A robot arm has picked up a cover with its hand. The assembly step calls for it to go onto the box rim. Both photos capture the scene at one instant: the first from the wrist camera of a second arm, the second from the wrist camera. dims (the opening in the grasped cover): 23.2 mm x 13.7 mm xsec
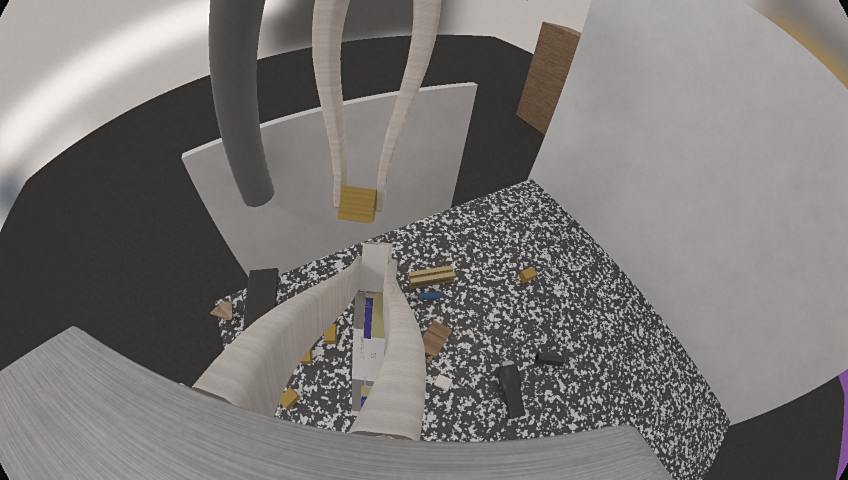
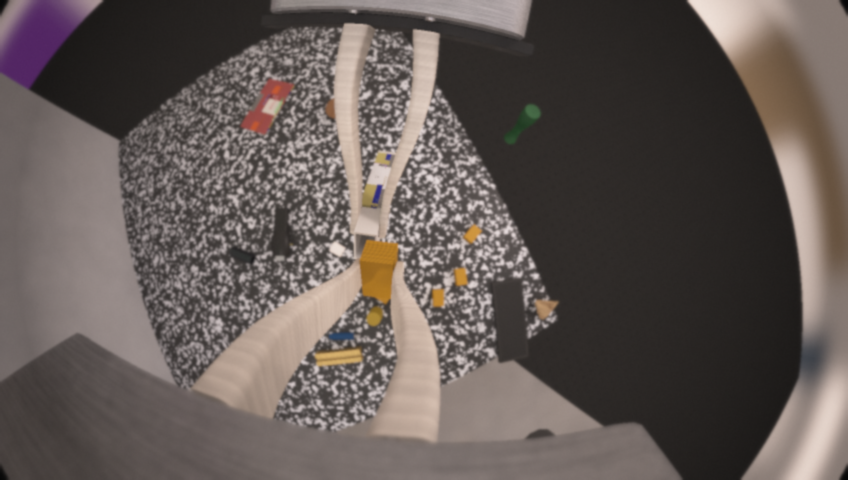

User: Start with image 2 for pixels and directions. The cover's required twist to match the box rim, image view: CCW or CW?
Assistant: CW
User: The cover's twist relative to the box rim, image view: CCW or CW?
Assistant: CCW
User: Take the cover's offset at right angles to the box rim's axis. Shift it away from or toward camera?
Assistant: Away
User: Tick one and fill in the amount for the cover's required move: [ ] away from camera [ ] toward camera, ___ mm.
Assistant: Away from camera, 5.5 mm
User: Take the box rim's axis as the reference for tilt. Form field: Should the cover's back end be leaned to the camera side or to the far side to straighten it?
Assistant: The back end should be leaned 4° to the far side.
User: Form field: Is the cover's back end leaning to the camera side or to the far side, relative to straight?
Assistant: The back end leans 4° to the camera side.
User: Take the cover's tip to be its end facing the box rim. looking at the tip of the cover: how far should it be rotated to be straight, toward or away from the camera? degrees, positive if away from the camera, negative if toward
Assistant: -4°
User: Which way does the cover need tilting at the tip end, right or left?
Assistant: Left
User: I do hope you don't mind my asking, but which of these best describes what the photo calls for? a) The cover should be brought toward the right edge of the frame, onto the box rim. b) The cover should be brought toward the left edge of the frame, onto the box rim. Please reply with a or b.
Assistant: b
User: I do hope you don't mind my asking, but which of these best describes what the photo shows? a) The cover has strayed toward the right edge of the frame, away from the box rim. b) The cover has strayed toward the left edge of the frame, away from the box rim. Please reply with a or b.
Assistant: a
